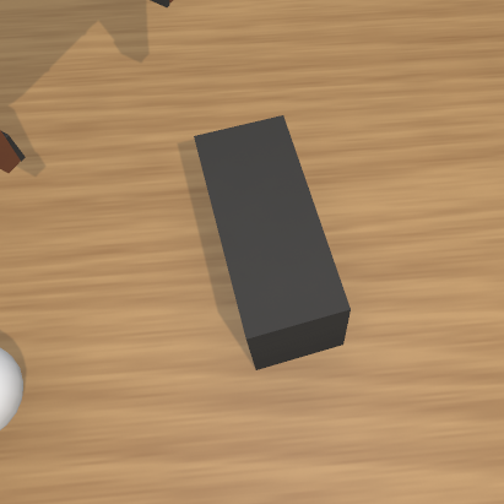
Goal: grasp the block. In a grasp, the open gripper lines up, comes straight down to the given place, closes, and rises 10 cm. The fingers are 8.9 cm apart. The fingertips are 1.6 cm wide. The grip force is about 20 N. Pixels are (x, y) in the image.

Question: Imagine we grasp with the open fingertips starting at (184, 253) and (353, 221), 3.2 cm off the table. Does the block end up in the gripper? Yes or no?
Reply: Yes
